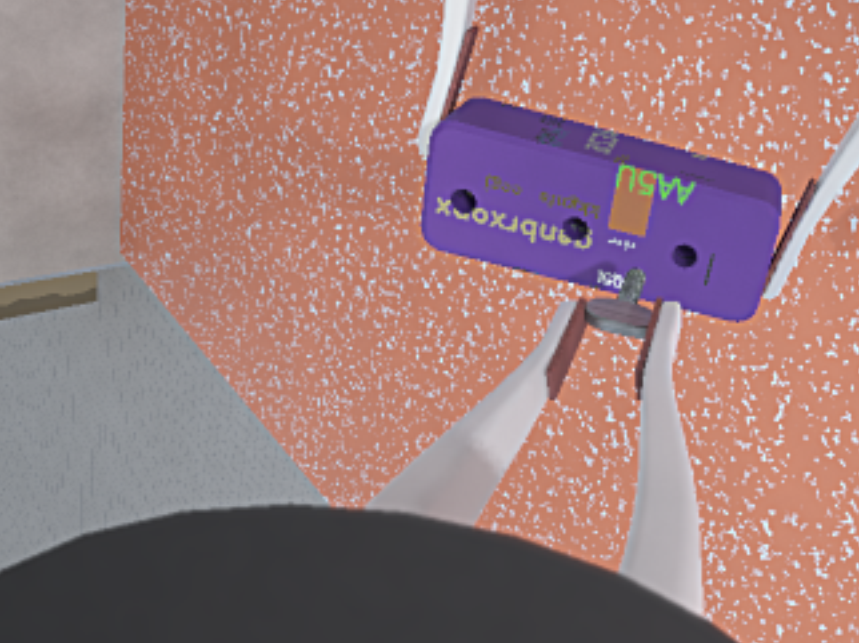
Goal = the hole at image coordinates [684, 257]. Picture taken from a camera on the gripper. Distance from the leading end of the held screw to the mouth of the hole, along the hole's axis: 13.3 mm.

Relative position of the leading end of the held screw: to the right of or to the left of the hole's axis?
left

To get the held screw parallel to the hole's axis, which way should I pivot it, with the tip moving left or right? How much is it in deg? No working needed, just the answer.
0.0°

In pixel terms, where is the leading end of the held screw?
[635, 276]

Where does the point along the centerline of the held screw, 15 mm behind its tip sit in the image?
[624, 308]

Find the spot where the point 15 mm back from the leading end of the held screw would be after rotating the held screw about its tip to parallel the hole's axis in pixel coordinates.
[624, 308]

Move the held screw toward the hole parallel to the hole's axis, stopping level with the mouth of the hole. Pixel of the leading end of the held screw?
[644, 251]

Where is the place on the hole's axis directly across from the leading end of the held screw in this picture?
[677, 282]
